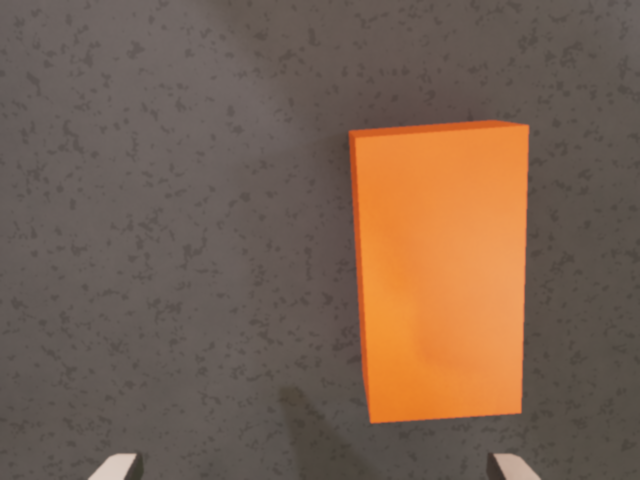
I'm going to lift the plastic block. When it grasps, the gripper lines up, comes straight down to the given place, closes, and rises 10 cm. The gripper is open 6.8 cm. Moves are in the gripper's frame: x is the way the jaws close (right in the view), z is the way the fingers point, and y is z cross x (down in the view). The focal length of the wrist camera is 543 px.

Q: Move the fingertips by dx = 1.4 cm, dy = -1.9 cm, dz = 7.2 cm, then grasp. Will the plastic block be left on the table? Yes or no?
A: Yes

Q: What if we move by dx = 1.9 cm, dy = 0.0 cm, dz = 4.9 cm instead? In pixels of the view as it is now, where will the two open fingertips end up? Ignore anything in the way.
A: [264, 349] and [501, 349]
